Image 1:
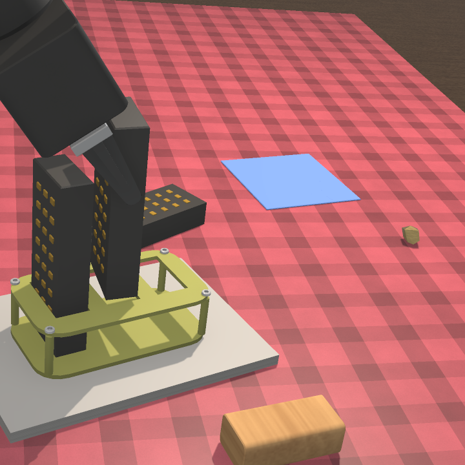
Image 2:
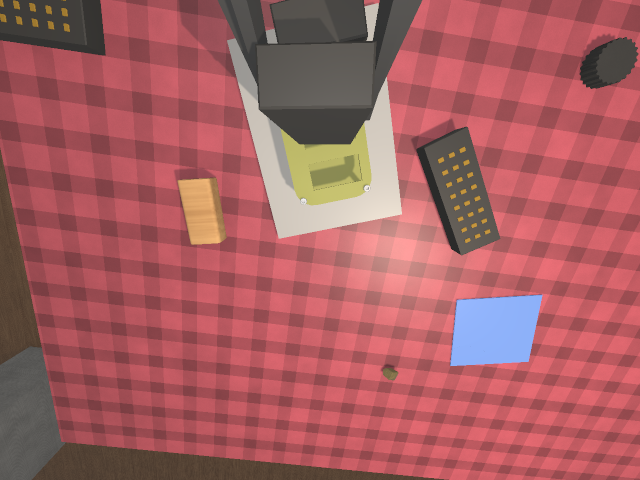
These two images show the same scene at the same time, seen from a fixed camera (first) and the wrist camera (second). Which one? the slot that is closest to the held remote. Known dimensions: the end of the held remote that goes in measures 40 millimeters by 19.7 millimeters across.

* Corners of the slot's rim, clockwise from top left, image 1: [79, 271], [110, 265], [140, 298], [108, 306]
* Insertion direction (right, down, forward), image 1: [-0.12, 0.87, 0.48]

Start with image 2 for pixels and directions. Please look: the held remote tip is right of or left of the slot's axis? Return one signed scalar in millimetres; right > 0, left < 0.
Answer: -2

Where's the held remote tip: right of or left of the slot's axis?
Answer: Left

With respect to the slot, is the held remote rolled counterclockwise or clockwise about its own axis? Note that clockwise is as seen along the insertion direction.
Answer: Clockwise

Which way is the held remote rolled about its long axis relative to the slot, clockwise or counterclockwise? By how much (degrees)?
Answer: Clockwise, 12 degrees
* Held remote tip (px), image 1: [113, 280]
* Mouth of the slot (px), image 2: [327, 129]
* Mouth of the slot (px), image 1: [109, 285]
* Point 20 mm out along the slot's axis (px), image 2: [328, 125]

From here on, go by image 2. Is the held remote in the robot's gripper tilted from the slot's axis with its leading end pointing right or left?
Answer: Right

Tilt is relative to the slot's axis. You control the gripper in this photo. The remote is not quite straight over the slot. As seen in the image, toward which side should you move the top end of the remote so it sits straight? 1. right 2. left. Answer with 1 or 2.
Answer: 1
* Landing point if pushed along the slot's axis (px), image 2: [324, 132]

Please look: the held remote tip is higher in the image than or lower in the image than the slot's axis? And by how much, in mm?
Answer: Lower, 2 mm
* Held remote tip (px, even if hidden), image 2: [325, 131]

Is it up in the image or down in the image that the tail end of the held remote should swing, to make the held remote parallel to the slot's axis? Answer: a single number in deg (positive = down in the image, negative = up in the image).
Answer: +1
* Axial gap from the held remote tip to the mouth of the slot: 5 mm
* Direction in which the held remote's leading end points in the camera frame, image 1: [-0.11, 0.84, 0.53]
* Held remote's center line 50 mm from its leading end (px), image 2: [322, 117]
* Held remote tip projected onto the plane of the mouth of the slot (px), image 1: [113, 286]
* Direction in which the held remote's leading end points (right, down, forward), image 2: [0.05, -0.26, 0.96]
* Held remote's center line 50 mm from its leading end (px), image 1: [117, 211]

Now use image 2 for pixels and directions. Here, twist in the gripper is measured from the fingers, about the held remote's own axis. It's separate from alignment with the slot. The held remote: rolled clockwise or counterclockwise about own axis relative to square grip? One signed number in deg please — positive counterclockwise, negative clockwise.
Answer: 0

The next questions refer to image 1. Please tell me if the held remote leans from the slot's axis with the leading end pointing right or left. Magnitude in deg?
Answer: 0 degrees

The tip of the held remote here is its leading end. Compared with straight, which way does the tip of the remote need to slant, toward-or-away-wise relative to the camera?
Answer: Toward the camera

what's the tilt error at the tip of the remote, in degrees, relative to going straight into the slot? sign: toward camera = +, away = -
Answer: -3°
